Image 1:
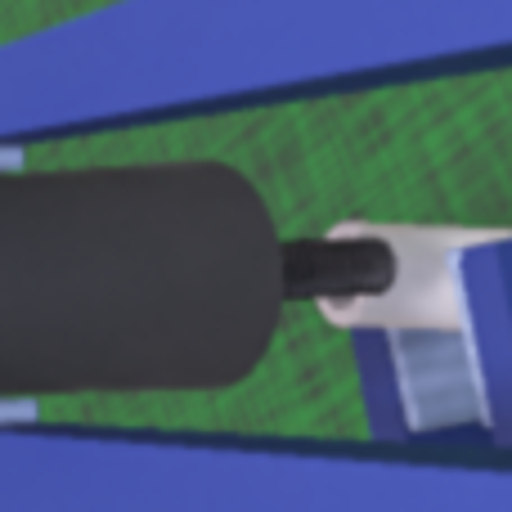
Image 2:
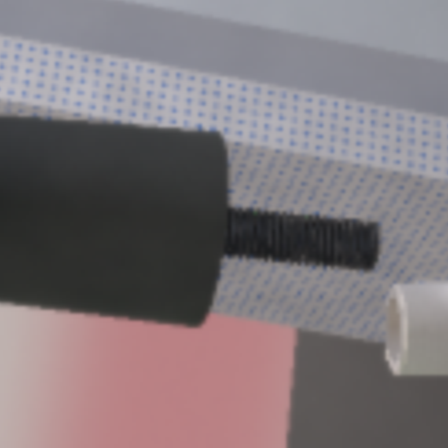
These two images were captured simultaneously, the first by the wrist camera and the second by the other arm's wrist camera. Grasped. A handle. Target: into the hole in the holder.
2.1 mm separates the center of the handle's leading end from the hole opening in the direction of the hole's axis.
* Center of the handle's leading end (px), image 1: (377, 265)
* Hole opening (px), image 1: (340, 273)
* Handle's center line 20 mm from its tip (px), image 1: (196, 275)
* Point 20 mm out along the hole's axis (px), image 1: (153, 265)
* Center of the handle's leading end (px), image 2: (373, 246)
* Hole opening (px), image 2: (393, 329)
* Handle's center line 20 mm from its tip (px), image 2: (196, 228)
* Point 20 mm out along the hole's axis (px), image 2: (214, 333)
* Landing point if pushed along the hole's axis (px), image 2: (391, 246)
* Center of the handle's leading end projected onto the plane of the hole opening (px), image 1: (397, 266)
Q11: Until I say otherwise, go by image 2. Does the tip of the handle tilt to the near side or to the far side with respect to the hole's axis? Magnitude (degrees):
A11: 5° to the far side
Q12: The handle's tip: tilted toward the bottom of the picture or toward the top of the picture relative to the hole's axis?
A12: Down
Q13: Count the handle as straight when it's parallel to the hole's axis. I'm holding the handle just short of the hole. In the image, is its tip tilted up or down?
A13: Down
